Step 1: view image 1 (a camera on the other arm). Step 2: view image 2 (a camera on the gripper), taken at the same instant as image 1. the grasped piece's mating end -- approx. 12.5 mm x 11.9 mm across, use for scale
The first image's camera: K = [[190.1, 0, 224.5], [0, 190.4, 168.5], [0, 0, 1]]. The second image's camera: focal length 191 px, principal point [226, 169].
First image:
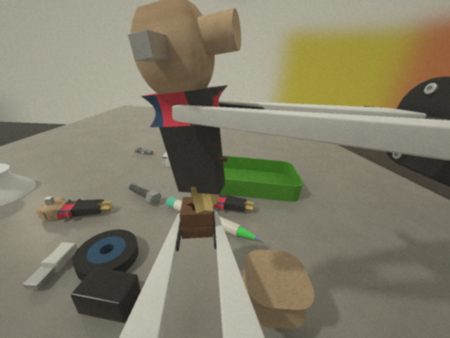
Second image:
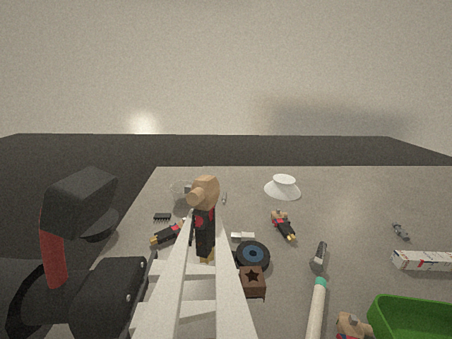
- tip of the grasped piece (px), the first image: [205, 205]
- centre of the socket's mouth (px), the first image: [196, 204]
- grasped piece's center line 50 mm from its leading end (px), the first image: [183, 93]
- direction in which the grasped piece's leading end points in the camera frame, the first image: [0.12, 0.89, 0.43]
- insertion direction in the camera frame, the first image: [-0.02, 0.90, 0.43]
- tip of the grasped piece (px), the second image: [206, 259]
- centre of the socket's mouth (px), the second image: [252, 275]
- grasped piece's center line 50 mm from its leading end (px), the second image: [205, 206]
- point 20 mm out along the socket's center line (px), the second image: [253, 260]
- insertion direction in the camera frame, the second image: [-0.02, 0.93, 0.38]
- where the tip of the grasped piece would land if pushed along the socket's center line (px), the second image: [207, 284]
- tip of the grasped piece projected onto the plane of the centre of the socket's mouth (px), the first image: [207, 251]
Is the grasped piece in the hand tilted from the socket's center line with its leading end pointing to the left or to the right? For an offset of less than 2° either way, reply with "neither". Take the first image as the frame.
right
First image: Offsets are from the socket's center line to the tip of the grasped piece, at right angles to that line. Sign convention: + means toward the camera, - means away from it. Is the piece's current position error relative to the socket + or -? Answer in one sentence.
The error is +.
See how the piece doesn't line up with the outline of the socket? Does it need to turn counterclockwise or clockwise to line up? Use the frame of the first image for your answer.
counterclockwise
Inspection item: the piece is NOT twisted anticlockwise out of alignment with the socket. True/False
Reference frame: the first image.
True
